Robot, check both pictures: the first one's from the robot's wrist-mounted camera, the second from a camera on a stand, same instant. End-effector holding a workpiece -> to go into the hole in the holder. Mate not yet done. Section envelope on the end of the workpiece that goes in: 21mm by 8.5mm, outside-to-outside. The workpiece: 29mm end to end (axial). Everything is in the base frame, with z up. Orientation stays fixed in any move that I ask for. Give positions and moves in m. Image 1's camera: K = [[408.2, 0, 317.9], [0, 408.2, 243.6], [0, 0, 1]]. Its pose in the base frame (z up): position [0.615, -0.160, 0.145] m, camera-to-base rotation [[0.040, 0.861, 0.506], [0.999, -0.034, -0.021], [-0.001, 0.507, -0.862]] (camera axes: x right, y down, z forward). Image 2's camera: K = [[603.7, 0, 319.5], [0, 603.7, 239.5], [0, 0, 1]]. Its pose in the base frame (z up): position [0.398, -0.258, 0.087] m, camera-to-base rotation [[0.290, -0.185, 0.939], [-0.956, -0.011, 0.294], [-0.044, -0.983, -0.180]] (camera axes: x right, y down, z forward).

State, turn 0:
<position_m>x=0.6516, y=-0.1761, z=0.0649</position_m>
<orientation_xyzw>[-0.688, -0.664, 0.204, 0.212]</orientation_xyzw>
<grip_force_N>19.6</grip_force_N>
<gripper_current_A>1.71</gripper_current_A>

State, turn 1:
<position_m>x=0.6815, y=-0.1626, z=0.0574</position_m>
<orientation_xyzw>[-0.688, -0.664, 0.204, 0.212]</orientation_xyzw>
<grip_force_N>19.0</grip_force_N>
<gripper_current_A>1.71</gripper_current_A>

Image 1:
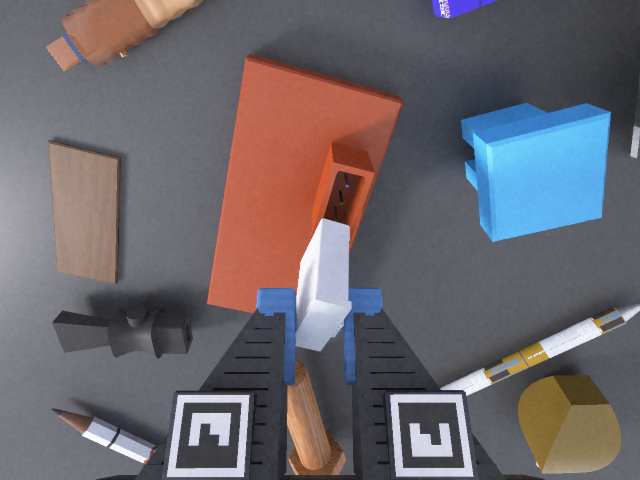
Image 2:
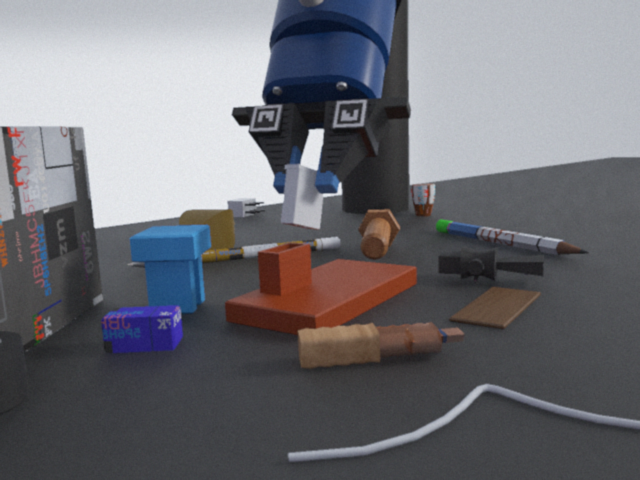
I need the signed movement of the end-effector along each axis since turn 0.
x=0.0299, y=0.0135, z=-0.0075
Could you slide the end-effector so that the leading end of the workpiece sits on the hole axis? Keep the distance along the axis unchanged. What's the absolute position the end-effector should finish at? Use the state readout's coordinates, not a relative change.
x=0.6731, y=-0.1567, z=0.0574
